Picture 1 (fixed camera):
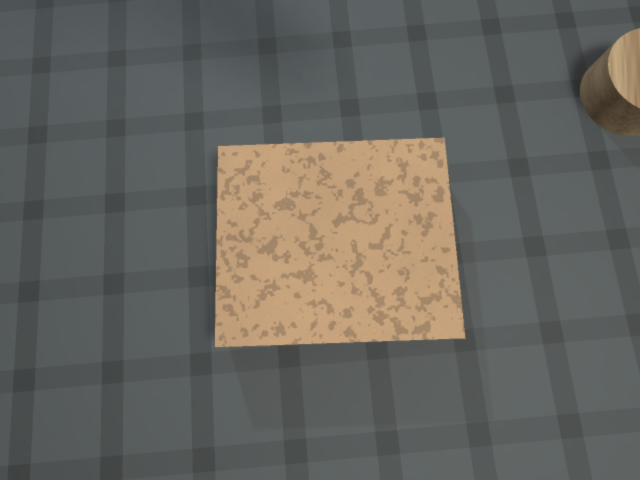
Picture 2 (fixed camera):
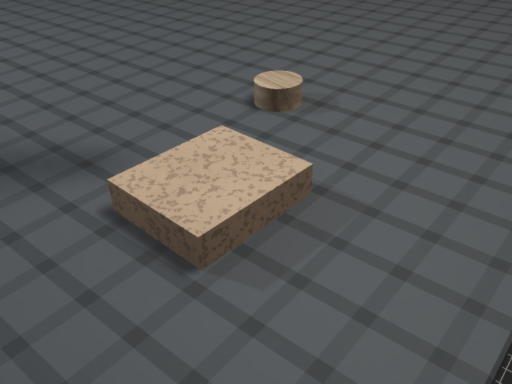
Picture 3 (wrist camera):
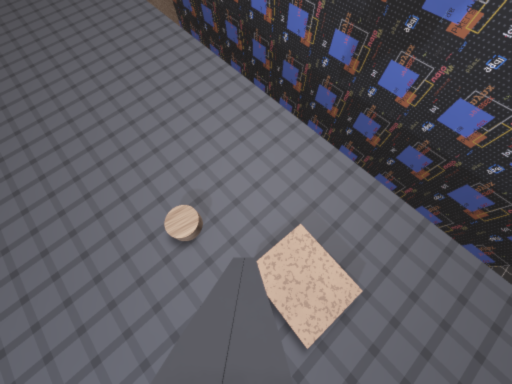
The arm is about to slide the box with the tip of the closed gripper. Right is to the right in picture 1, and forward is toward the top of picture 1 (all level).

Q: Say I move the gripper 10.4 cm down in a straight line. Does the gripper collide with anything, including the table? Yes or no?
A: No
